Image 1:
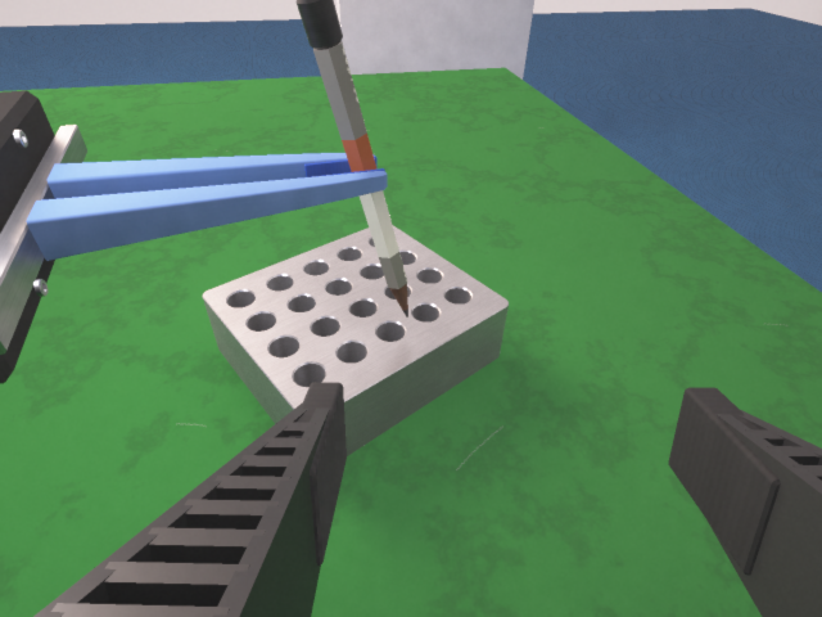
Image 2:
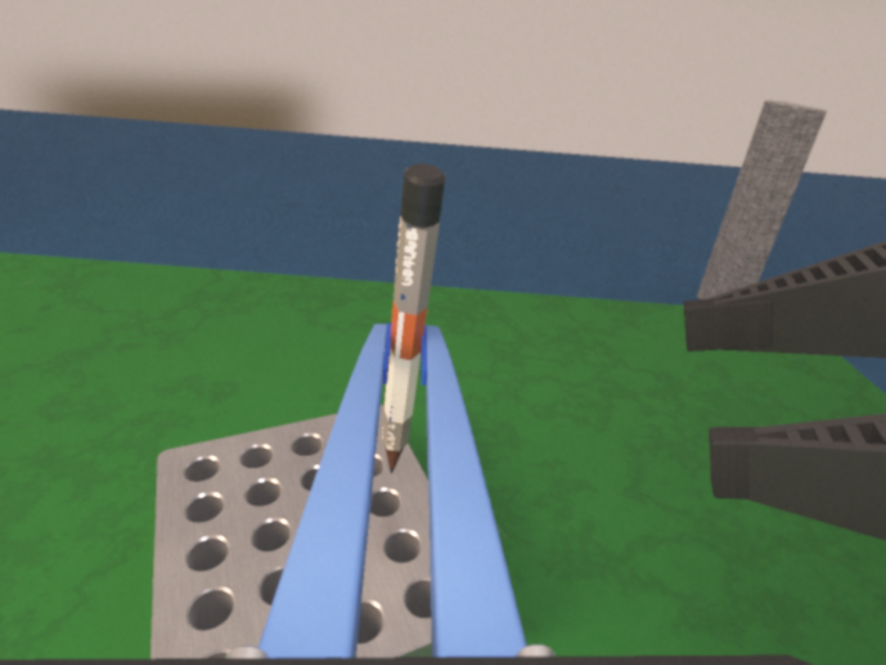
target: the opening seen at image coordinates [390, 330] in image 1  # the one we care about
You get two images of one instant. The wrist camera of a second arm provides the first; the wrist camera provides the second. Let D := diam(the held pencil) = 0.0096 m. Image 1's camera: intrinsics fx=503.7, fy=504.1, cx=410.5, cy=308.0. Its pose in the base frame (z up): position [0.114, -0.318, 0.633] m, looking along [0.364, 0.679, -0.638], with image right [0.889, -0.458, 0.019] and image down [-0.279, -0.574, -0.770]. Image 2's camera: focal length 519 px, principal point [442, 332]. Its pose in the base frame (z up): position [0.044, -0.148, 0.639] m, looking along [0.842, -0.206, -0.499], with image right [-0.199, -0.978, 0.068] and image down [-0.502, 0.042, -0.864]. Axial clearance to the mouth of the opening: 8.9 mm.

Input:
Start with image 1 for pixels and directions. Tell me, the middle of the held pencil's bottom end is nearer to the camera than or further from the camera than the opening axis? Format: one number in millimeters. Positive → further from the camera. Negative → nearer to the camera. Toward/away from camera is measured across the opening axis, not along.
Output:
-0.3
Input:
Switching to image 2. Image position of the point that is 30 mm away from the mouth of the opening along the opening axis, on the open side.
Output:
[384, 444]
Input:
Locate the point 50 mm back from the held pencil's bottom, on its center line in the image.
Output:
[400, 391]
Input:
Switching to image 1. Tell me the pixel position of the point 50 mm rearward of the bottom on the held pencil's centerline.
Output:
[381, 227]
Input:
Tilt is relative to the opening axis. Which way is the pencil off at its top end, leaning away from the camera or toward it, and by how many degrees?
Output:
Toward the camera, 7°
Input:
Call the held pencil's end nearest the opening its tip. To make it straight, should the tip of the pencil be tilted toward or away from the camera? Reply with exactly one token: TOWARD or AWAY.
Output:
TOWARD
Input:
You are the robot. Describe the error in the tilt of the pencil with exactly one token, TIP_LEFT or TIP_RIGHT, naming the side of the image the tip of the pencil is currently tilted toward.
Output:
TIP_RIGHT
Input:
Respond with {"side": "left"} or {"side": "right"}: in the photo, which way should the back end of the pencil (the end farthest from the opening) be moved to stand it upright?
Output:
{"side": "right"}
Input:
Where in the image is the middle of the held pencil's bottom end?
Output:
[407, 316]
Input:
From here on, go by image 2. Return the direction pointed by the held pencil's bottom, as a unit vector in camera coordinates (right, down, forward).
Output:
[-0.13, 0.72, 0.68]
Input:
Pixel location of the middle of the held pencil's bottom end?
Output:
[391, 472]
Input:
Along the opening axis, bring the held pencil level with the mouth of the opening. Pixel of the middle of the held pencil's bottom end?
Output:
[391, 488]
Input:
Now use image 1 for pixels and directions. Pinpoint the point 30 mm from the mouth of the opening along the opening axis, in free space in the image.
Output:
[390, 277]
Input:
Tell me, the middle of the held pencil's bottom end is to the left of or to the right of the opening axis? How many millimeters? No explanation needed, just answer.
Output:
Right, 7.5 mm
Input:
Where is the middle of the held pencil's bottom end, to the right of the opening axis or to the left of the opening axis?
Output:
Right
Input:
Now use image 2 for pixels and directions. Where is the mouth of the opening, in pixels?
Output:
[383, 502]
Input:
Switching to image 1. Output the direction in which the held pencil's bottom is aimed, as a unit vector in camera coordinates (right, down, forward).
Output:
[0.19, 0.67, 0.72]
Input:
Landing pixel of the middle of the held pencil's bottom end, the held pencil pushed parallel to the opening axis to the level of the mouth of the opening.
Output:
[407, 331]
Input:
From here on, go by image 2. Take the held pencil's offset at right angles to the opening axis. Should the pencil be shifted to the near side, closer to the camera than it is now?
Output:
Yes
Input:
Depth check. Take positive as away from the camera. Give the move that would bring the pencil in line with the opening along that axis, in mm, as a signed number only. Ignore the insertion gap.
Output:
-6.9
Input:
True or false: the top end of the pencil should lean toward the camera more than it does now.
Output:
False
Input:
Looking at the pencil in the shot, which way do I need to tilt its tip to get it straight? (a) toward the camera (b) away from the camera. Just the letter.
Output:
a
